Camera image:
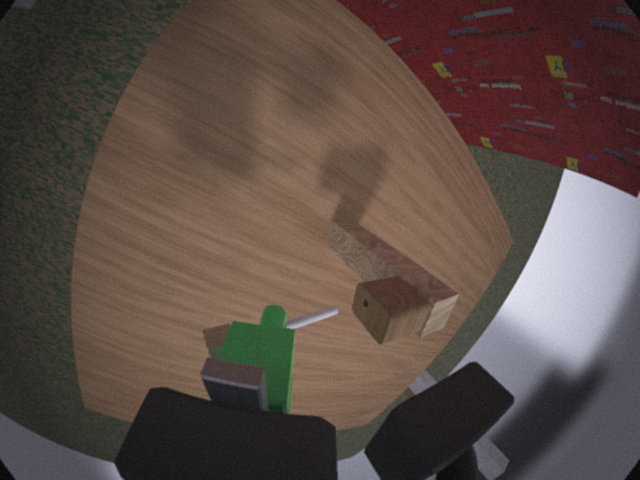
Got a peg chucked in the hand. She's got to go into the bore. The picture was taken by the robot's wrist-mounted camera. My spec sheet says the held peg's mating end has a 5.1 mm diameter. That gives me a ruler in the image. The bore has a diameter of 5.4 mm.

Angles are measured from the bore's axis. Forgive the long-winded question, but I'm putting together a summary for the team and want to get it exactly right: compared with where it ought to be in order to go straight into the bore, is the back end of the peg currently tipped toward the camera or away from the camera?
Toward
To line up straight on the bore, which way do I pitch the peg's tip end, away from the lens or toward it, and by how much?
Toward the lens, 8.4°
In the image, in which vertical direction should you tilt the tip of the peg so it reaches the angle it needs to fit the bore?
Down
